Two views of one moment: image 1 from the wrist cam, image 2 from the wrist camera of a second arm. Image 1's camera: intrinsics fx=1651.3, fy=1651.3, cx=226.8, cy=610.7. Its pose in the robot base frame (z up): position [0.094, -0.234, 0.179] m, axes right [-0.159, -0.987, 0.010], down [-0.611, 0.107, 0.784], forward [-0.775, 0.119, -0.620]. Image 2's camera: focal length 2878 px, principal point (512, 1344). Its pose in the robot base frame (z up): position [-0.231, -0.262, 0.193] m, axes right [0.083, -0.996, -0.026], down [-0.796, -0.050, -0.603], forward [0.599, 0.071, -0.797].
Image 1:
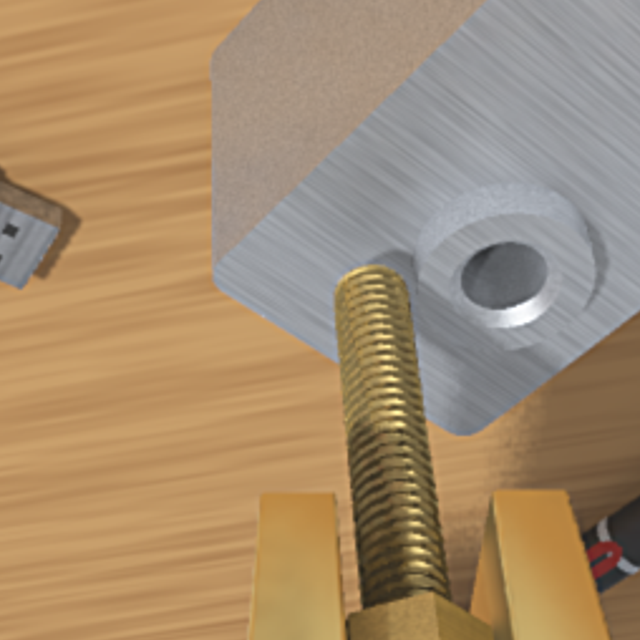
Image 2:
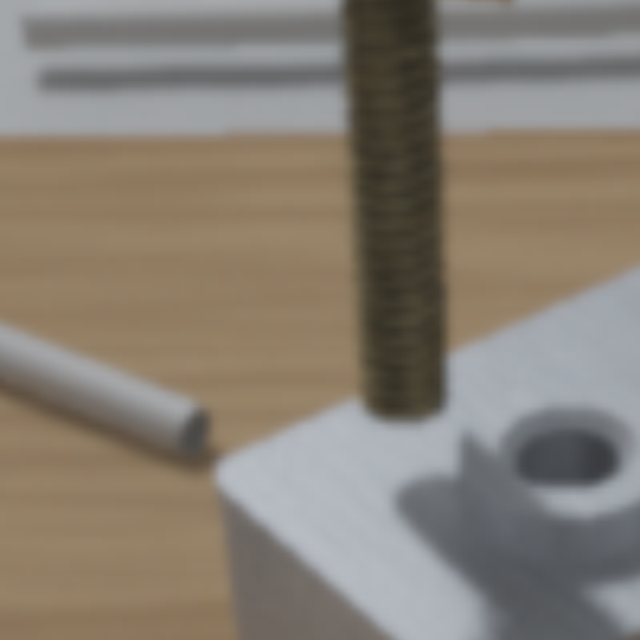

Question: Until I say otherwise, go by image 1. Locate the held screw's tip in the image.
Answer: (370, 294)

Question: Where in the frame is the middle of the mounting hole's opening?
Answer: (505, 285)

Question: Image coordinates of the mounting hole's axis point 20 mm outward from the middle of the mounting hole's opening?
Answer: (529, 420)

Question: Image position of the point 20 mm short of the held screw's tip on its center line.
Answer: (385, 419)

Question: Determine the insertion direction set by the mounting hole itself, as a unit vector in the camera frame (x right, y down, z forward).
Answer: [-0.01, -0.78, 0.62]

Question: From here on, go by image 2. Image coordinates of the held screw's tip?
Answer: (404, 404)

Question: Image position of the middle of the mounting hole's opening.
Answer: (567, 447)

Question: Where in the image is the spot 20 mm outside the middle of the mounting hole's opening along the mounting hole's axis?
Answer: (565, 231)

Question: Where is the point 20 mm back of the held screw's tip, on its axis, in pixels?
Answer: (395, 176)

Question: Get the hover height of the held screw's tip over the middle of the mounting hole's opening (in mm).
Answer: 1.8

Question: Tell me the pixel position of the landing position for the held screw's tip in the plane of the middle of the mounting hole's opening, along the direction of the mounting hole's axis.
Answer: (405, 422)

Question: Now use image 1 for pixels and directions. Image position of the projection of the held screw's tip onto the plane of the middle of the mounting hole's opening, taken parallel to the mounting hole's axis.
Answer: (369, 282)

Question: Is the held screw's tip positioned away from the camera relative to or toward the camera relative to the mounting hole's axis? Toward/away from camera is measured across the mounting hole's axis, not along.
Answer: toward

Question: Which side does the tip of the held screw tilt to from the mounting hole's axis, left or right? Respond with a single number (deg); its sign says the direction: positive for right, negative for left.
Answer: -0.9

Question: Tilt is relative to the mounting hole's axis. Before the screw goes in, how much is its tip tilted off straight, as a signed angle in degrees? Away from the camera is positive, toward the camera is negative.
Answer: +4.5°

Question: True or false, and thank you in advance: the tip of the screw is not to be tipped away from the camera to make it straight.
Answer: True
